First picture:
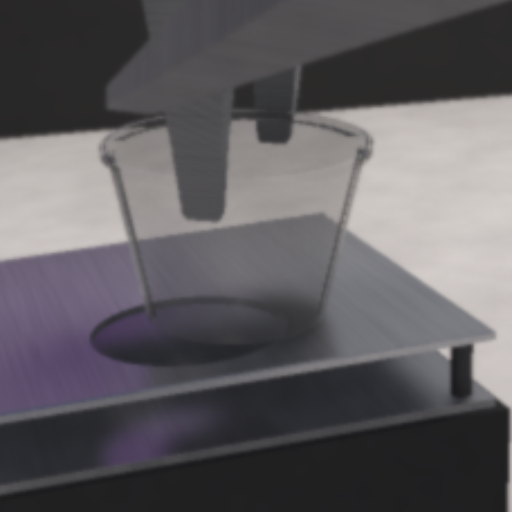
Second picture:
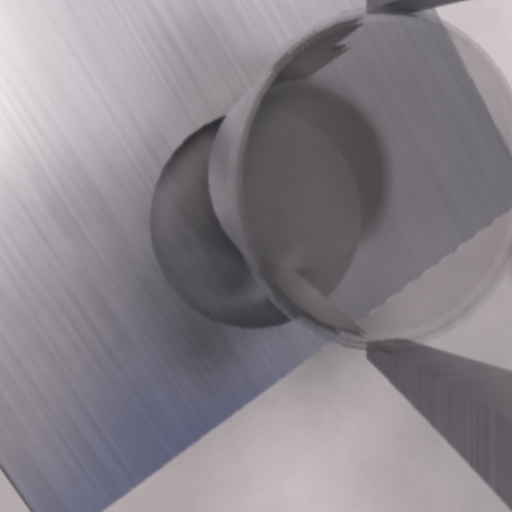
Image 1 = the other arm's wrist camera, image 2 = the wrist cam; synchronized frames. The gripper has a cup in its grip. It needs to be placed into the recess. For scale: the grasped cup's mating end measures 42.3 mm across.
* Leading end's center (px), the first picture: [235, 308]
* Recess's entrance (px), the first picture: [187, 328]
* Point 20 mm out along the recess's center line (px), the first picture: [180, 246]
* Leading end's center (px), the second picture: [303, 173]
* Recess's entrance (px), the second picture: [261, 219]
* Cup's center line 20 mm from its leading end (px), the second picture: [345, 175]
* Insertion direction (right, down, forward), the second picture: [-0.43, 0.03, 0.90]
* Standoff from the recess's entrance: 1.9 mm
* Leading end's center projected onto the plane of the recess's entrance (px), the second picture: [301, 173]
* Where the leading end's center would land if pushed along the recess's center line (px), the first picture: [235, 315]

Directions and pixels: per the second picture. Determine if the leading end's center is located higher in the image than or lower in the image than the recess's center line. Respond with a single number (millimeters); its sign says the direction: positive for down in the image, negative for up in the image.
-9.9

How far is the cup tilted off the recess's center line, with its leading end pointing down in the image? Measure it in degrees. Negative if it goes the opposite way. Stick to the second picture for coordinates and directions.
-2

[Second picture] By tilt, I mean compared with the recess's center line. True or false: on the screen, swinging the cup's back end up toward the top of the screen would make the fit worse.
False

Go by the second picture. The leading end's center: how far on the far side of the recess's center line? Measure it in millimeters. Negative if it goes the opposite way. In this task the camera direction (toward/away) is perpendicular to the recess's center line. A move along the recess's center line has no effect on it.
8.6

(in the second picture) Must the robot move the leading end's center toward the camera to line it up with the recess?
Yes

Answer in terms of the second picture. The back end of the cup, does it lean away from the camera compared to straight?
Yes

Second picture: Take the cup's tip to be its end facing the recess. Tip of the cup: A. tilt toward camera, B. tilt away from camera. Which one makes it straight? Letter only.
B
